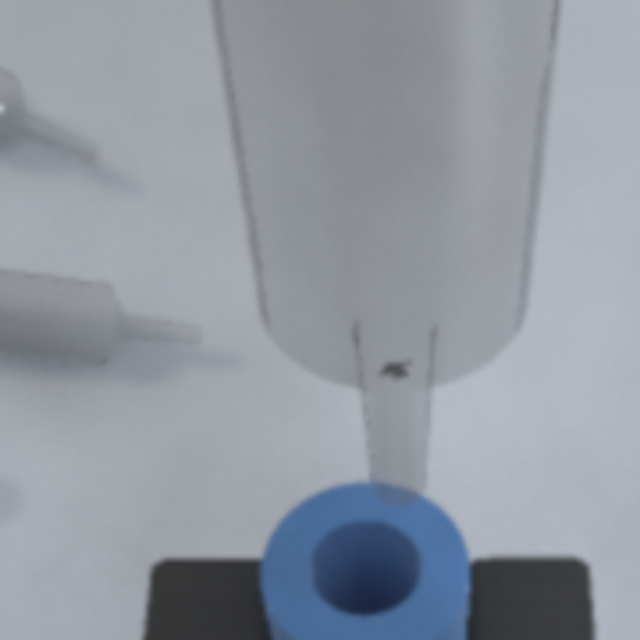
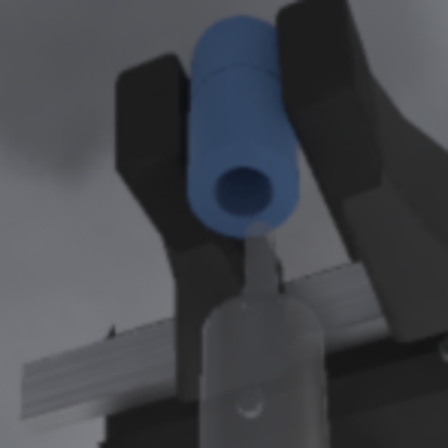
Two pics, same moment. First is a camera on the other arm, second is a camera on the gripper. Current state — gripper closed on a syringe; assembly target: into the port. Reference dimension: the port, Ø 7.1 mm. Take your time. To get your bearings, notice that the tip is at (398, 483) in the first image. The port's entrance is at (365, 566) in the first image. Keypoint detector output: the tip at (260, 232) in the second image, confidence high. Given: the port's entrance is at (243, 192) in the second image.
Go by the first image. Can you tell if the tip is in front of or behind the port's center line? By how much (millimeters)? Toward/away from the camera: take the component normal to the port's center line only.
behind, 0.5 mm

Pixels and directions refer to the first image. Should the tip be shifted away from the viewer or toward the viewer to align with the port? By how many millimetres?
toward, 0.5 mm

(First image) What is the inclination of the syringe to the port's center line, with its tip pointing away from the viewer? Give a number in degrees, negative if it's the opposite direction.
0
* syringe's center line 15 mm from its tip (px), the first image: (393, 297)
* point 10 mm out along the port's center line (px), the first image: (358, 473)
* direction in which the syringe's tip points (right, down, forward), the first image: [0.01, 0.56, 0.83]
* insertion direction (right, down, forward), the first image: [0.01, 0.56, 0.83]
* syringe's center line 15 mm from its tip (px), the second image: (262, 332)
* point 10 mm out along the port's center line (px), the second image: (244, 253)
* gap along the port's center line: 8.2 mm
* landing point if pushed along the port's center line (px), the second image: (259, 182)
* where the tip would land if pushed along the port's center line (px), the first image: (400, 558)

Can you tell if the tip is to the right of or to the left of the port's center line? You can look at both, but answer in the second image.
right

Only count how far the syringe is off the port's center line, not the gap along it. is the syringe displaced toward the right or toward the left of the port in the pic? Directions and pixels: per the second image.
toward the right
